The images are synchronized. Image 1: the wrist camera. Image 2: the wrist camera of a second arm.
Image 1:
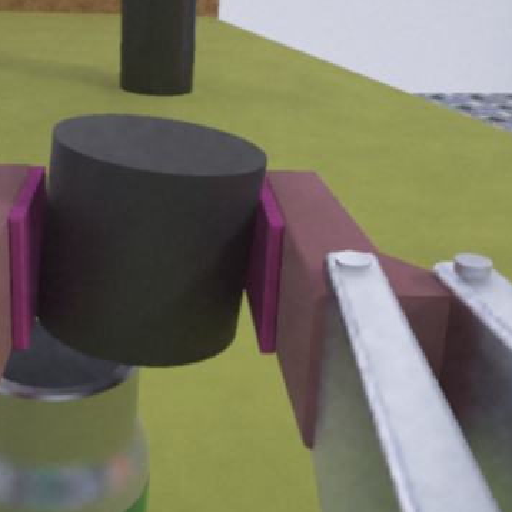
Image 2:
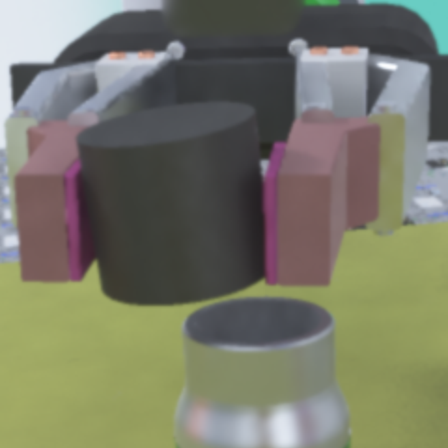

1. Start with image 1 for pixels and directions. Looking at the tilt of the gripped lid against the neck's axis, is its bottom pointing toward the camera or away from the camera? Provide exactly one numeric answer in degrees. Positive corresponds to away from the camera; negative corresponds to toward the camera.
-0.1
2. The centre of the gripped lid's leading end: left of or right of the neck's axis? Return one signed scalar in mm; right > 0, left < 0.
14.1
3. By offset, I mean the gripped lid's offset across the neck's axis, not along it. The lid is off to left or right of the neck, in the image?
Right
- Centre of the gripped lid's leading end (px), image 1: (136, 315)
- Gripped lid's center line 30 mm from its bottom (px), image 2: (165, 131)
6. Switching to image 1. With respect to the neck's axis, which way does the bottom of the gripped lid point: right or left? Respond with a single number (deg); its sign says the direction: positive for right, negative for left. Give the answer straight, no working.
-4.9
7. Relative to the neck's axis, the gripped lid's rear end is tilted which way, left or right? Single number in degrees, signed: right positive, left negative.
4.9
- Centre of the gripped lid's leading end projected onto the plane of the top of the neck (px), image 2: (189, 316)
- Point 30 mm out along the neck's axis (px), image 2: (252, 175)
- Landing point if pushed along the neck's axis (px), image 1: (134, 359)
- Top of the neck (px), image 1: (55, 350)
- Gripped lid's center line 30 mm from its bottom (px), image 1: (159, 151)
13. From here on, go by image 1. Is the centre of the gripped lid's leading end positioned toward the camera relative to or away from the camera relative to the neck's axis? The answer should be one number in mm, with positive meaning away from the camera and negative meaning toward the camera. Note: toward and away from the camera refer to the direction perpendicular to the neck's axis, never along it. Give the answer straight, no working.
-3.0
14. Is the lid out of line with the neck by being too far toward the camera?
Yes
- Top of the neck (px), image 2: (257, 320)
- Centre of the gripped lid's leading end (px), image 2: (186, 276)
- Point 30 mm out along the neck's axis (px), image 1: (57, 192)
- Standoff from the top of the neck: 8.8 mm
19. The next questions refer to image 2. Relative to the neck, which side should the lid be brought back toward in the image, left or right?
Right
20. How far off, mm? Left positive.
13.9 mm
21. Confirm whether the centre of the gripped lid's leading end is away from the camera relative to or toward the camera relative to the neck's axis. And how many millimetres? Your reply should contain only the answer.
Away, 4.1 mm
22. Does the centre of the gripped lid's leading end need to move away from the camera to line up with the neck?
No
